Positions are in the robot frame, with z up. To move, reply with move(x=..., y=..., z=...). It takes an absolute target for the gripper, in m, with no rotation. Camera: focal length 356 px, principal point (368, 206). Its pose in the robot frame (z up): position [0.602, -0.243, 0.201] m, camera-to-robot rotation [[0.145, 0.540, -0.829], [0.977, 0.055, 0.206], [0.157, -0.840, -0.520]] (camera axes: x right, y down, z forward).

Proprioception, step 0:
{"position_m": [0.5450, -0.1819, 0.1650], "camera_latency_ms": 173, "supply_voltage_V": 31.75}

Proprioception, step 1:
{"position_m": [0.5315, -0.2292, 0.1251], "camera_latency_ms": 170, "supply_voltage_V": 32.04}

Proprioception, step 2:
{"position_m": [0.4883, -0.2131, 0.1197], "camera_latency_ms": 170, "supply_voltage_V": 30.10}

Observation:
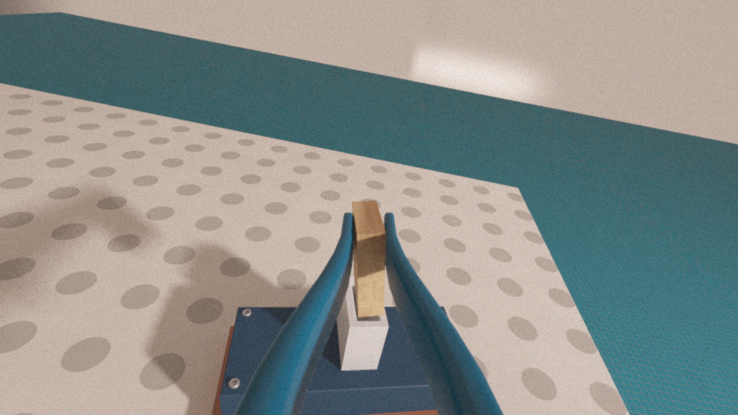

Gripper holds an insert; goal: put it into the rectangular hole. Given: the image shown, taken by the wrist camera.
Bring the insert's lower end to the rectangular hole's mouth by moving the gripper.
move(x=0.4686, y=-0.2082, z=0.0961)

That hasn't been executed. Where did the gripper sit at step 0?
[0.5450, -0.1819, 0.1650]
